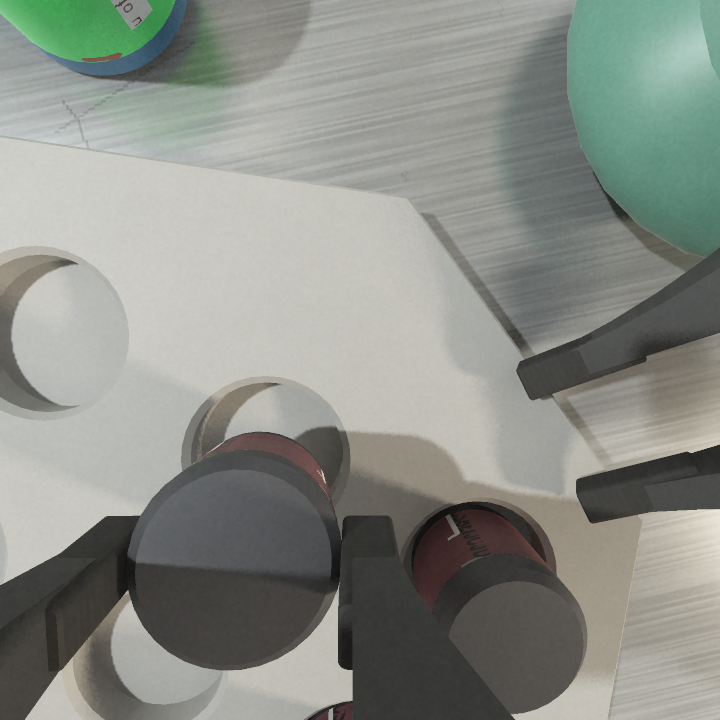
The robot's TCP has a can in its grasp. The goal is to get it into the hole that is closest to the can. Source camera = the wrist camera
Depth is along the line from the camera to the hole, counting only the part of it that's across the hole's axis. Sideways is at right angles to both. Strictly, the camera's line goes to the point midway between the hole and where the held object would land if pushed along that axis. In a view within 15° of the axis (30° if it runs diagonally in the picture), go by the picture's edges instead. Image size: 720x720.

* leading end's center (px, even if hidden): (259, 500)
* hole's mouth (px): (266, 459)
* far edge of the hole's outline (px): (230, 526)
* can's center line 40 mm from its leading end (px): (237, 563)
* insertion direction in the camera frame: [-0.04, -0.07, 1.00]
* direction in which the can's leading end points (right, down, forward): [-0.13, 0.05, 0.99]
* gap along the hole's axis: 12.3 mm
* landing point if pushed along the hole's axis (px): (267, 483)
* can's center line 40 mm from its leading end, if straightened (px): (214, 592)
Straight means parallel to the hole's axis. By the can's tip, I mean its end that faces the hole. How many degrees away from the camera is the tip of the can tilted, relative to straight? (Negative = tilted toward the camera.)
8°
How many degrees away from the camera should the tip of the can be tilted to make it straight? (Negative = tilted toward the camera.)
-8°
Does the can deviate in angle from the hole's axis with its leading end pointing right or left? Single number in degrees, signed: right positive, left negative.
-1
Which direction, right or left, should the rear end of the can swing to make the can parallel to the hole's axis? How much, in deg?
left, 1°
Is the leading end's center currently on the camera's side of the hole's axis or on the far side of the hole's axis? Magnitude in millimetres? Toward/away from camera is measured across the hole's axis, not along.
far side, 5.9 mm
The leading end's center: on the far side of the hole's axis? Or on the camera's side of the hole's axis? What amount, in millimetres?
far side, 5.9 mm
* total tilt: 8°
